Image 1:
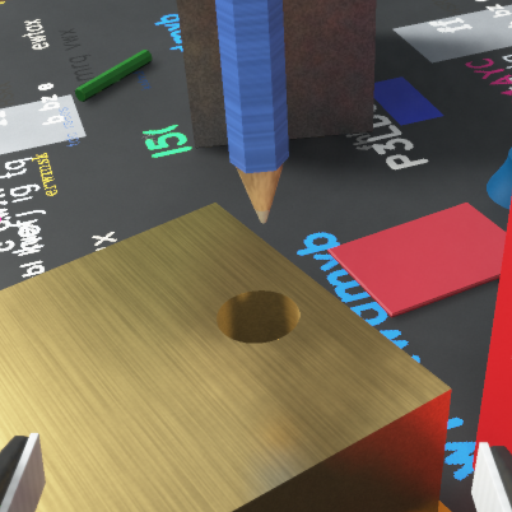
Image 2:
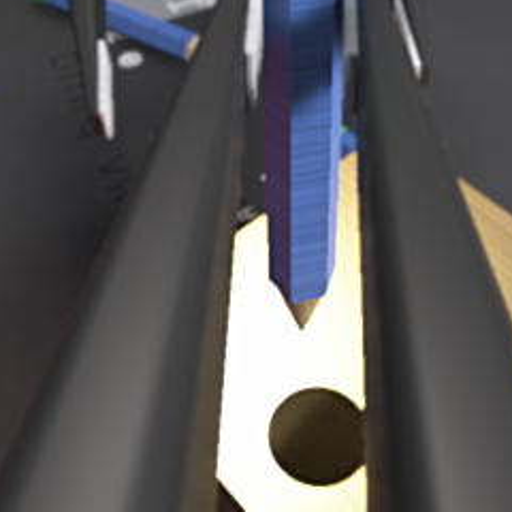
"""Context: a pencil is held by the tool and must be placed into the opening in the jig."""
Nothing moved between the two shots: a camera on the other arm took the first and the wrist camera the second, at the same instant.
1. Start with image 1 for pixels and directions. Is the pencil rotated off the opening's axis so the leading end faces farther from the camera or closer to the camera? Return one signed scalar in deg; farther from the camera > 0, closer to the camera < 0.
-0.3
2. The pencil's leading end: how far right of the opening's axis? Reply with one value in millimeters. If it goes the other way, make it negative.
2.7
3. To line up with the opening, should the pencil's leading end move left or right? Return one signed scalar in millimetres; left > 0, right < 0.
2.7
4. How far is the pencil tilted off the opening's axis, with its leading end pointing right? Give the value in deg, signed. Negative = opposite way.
-0.4
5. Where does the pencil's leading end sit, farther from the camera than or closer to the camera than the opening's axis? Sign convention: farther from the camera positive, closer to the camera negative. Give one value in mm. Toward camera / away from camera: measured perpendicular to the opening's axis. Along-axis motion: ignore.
-2.5
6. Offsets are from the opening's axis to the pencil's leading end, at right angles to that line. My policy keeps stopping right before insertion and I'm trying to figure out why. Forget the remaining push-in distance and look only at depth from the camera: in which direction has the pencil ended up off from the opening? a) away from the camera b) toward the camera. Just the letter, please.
b
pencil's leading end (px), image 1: (263, 221)
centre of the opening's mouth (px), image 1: (257, 316)
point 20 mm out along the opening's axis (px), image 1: (251, 239)
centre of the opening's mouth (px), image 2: (318, 434)
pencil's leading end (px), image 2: (301, 329)
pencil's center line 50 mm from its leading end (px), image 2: (302, 96)
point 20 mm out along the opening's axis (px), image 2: (320, 362)
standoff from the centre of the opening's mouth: 25.5 mm
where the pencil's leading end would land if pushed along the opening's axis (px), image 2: (300, 423)
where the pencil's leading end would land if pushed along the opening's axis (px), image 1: (270, 322)
